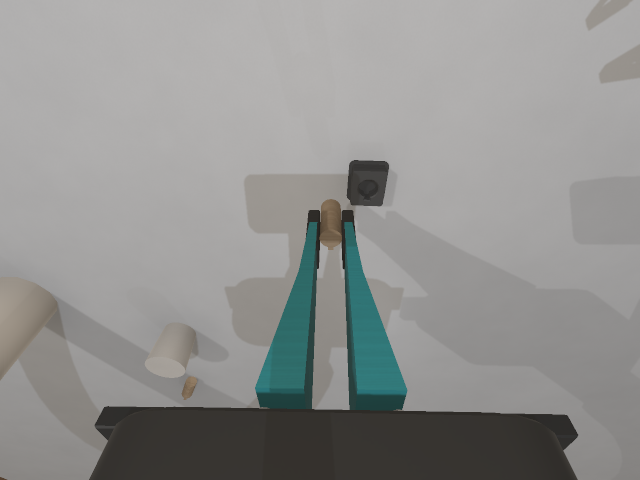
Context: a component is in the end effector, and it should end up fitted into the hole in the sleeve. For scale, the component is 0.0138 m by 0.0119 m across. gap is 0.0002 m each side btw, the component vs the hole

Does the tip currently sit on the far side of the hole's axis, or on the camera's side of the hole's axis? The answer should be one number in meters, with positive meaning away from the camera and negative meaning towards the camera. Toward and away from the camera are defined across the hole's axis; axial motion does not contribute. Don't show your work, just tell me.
0.004

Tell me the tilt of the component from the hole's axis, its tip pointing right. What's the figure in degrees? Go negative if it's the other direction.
-1

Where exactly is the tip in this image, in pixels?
(330, 207)

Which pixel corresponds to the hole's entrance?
(368, 189)

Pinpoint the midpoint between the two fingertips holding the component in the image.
(330, 222)

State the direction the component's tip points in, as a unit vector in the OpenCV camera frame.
[0.03, -0.61, 0.79]

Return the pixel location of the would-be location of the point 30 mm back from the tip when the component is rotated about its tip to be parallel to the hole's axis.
(330, 238)

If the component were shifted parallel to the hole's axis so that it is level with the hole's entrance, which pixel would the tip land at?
(331, 198)

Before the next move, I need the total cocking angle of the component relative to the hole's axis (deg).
1°
